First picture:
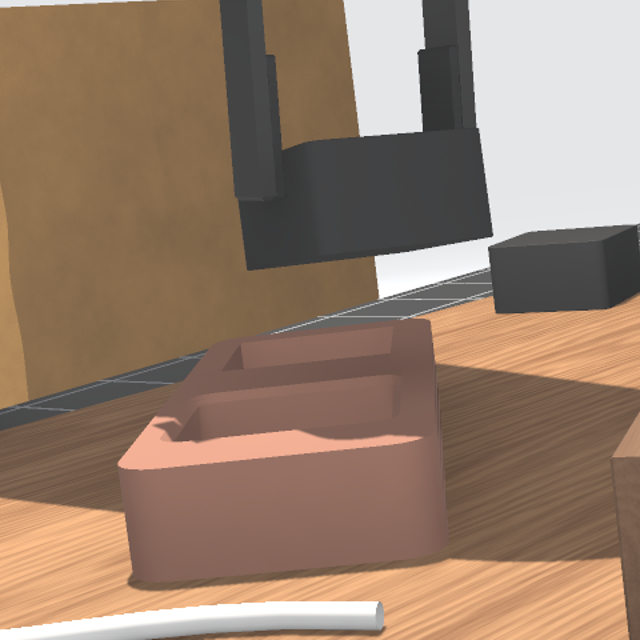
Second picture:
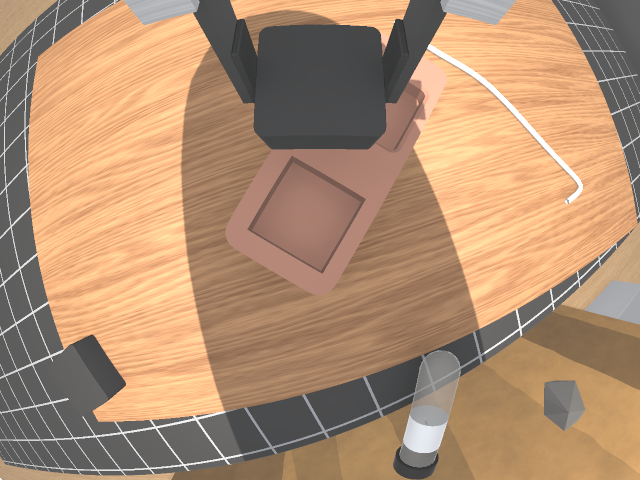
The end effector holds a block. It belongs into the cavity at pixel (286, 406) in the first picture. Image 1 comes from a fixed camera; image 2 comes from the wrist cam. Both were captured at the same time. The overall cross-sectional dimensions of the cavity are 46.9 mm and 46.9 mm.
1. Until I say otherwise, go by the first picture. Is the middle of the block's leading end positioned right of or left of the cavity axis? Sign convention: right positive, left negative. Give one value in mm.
+23
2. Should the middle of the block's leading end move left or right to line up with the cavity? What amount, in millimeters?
23 mm left
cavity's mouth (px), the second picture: (377, 98)
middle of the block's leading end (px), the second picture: (320, 99)
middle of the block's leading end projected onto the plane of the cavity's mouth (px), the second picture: (317, 123)
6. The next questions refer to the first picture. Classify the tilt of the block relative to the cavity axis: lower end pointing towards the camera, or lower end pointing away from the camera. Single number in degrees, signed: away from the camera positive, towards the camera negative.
-8
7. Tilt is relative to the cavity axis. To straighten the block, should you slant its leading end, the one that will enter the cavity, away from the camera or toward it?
away
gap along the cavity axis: 28 mm
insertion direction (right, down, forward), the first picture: [0.13, 0.99, 0.10]
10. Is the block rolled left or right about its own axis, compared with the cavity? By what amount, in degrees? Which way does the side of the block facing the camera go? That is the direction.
31° right
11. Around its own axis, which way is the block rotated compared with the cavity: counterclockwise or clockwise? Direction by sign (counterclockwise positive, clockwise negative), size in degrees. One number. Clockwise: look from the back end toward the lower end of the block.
+31
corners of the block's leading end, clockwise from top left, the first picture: (242, 271), (323, 256), (499, 235), (403, 252)
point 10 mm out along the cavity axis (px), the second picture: (381, 90)
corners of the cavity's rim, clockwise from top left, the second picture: (360, 52), (428, 92), (395, 152), (320, 108)
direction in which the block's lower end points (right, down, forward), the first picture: [0.13, 0.99, -0.03]
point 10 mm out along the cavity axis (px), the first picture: (281, 362)
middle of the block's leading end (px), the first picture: (366, 254)
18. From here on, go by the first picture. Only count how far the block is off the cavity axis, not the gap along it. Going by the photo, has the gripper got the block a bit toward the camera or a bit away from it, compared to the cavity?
A bit away from the camera, 30 mm.
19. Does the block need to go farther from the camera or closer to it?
Closer to the camera, by 30 mm.
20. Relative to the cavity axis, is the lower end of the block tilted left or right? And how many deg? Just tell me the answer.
0°
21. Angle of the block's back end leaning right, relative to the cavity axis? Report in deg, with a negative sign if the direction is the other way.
0
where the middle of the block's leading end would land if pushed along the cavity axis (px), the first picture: (380, 370)
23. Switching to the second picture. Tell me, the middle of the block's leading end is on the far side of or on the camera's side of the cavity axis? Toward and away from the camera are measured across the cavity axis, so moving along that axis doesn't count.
camera's side
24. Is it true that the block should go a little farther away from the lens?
Yes
